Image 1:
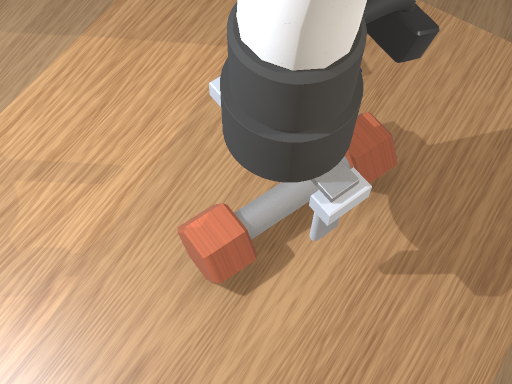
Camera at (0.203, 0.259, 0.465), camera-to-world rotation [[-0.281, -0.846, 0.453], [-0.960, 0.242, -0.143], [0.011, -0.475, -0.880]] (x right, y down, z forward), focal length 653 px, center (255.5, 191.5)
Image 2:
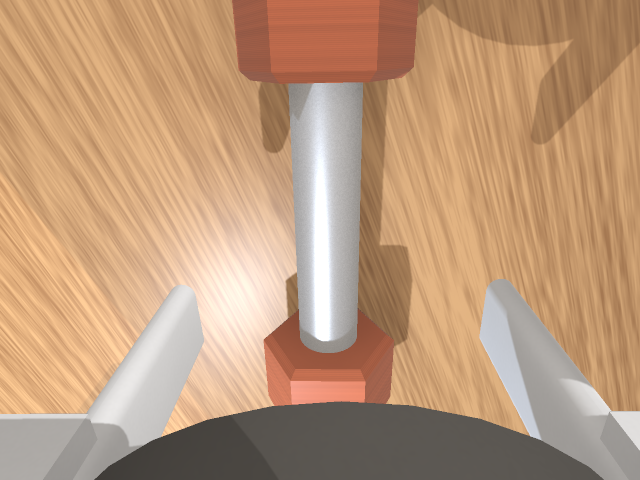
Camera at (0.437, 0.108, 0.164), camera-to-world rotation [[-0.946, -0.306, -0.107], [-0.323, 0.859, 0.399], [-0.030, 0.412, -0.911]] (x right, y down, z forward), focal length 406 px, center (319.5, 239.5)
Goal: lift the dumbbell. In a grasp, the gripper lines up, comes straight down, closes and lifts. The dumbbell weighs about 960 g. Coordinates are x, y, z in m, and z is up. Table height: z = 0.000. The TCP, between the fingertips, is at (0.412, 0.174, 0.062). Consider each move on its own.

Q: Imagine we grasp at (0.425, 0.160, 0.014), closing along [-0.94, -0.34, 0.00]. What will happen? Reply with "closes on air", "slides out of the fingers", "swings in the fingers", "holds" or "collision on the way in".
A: holds

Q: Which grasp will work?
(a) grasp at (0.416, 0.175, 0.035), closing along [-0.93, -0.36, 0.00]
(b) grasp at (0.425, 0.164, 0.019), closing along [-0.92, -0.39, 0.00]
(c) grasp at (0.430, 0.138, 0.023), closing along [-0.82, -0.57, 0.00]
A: (b)

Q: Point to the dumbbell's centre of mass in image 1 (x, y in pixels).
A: (290, 194)

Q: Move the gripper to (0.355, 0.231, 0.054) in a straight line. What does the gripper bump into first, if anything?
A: Nothing

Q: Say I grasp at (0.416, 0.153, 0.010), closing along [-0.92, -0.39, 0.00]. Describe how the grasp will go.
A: It's held firmly, and lifts cleanly.

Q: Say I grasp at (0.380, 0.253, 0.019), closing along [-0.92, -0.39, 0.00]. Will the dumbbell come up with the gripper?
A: No

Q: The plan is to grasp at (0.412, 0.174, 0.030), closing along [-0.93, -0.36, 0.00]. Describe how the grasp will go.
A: It slips out of the fingers as they lift.

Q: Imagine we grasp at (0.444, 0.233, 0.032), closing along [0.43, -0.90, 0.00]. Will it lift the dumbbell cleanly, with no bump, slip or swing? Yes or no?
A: No

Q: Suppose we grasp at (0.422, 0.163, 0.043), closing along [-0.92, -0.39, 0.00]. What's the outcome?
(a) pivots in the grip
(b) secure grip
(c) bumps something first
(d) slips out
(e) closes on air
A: e
